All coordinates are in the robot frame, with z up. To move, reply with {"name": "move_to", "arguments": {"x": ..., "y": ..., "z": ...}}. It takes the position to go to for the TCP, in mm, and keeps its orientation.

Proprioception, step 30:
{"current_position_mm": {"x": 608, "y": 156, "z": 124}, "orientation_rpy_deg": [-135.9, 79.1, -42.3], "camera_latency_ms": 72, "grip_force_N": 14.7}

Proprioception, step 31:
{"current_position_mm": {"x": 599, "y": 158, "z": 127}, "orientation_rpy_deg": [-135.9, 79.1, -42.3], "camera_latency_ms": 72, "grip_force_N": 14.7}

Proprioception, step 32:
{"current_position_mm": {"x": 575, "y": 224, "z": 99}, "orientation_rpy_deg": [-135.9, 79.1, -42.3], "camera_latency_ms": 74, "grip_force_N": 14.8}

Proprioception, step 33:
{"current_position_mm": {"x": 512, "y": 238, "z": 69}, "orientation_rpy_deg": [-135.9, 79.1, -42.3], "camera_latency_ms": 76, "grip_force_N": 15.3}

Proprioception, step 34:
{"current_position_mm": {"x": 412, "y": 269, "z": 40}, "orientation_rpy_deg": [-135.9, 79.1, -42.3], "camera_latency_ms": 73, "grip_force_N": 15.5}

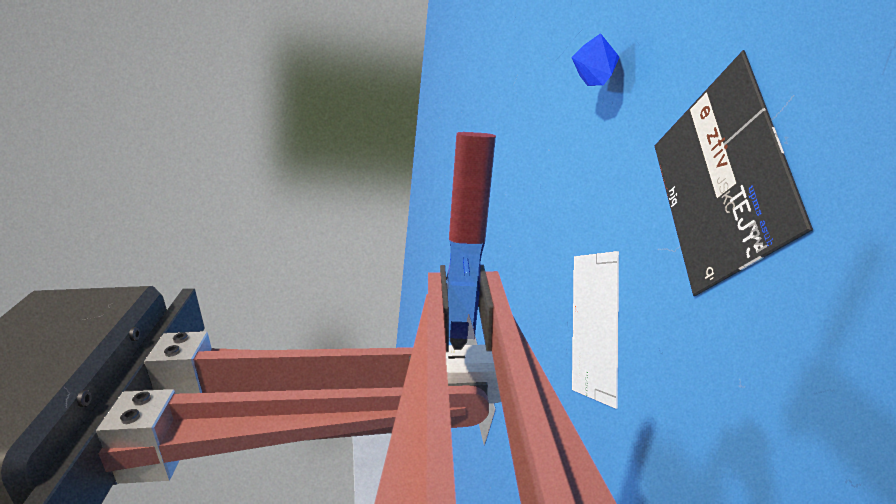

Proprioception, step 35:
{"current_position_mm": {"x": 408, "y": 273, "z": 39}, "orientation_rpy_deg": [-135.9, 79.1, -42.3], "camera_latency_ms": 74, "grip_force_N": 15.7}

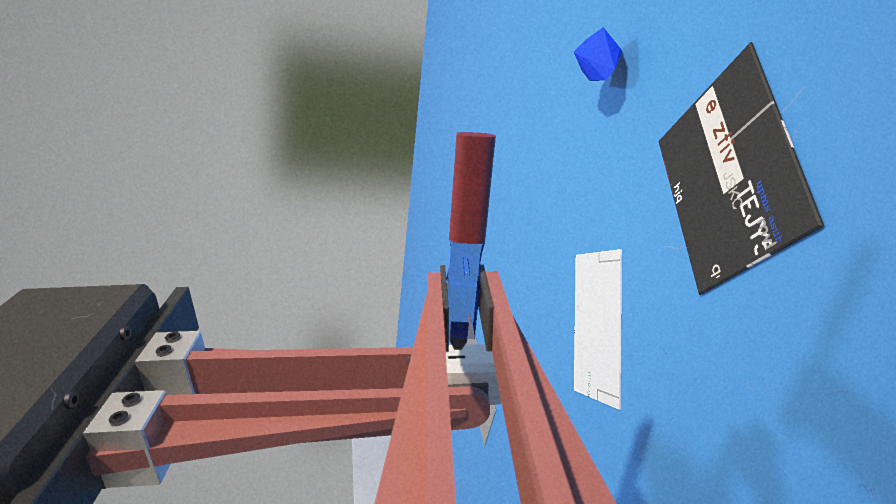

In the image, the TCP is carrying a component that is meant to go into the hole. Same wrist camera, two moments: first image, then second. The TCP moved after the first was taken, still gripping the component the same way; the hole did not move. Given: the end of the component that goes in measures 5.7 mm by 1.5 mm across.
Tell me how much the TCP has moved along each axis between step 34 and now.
{"x": -4, "y": 4, "z": -1}

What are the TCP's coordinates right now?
{"x": 408, "y": 273, "z": 39}

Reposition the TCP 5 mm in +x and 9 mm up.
{"name": "move_to", "arguments": {"x": 413, "y": 273, "z": 48}}

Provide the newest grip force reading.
15.7 N
